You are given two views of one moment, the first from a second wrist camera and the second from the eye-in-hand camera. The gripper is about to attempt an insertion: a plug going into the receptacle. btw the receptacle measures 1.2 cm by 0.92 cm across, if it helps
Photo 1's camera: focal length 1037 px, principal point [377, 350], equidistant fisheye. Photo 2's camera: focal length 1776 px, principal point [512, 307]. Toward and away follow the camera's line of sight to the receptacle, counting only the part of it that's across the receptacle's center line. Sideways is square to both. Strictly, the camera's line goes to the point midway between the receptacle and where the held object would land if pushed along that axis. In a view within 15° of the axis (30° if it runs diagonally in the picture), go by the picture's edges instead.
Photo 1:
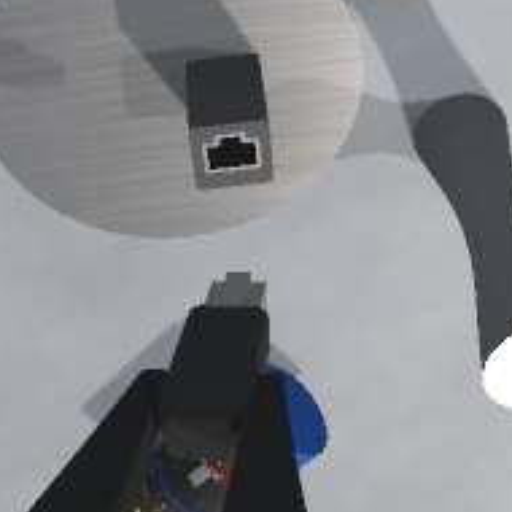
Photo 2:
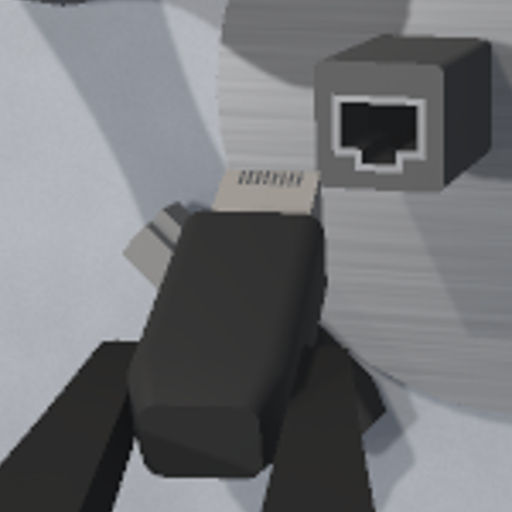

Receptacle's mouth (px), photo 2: [378, 127]
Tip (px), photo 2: [274, 193]
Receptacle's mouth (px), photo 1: [231, 155]
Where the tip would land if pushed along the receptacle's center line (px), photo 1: [227, 156]
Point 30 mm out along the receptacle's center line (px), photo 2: [315, 164]
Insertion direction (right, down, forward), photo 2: [0.21, -0.26, 0.94]
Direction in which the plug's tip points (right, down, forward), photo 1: [0.03, -0.52, 0.85]
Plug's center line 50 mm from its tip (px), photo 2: [204, 432]
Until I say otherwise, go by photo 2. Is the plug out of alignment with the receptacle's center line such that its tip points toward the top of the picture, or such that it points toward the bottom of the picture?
Up
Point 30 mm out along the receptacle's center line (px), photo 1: [239, 233]
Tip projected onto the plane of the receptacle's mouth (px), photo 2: [386, 126]
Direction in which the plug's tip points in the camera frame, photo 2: [0.03, -0.52, 0.85]
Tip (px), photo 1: [240, 294]
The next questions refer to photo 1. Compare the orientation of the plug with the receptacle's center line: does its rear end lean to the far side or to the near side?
Near side
